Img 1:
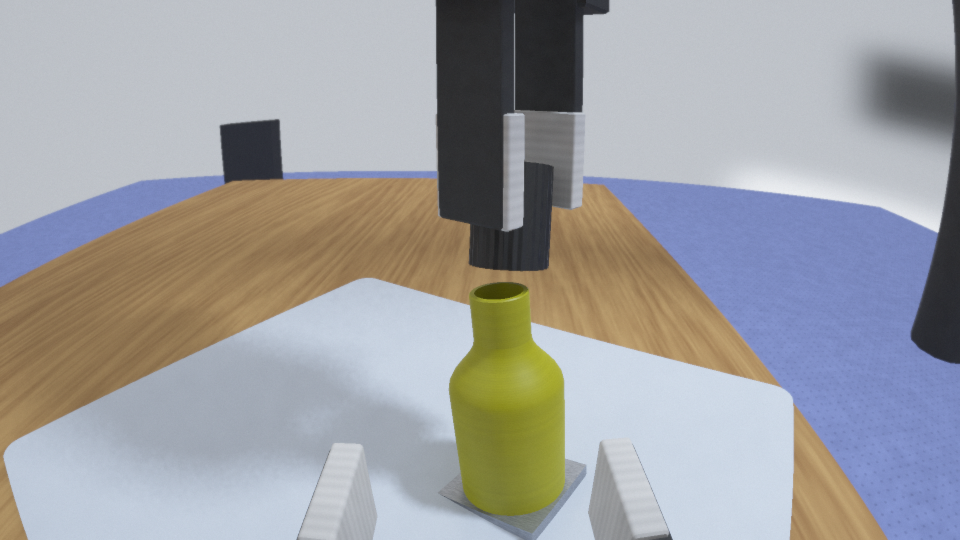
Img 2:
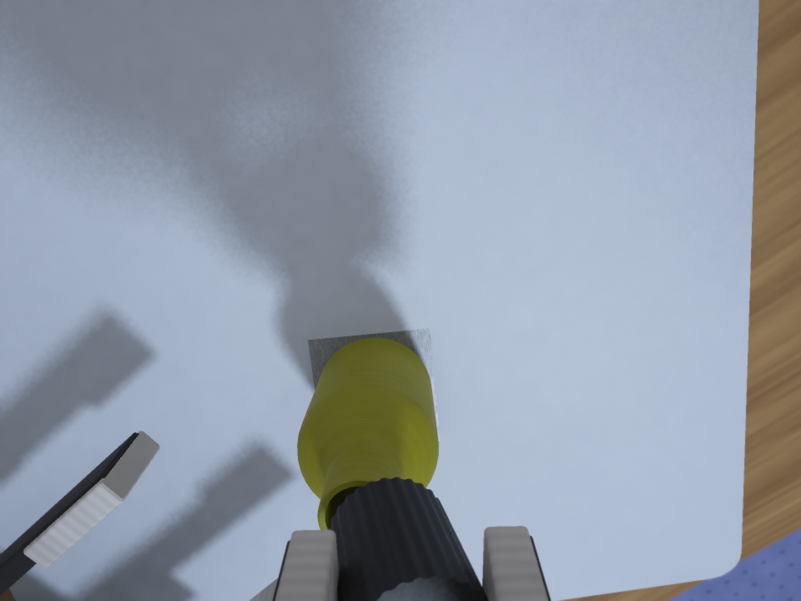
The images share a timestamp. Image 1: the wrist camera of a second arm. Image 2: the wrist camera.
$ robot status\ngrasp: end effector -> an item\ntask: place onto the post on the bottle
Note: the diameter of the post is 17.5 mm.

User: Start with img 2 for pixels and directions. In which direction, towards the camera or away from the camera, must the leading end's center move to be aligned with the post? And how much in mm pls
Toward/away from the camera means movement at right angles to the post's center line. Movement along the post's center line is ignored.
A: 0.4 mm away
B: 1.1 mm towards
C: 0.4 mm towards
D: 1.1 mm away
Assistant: D
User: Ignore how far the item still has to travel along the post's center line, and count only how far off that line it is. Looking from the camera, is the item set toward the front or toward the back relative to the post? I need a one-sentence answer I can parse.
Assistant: It is set toward the front.
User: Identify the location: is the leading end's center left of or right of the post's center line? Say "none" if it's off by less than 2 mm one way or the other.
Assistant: Right
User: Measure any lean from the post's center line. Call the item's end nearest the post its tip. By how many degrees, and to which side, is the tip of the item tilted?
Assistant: 12° to the left
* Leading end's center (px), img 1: x=508, y=265
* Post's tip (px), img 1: x=498, y=290
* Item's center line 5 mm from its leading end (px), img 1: x=509, y=248
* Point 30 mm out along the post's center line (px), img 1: x=489, y=187
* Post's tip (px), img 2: x=359, y=517
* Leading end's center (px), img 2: x=388, y=532
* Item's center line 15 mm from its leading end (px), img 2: x=403, y=581
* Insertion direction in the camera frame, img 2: [-0.01, -0.22, 0.98]
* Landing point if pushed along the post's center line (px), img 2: x=388, y=515
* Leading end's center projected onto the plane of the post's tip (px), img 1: x=510, y=284
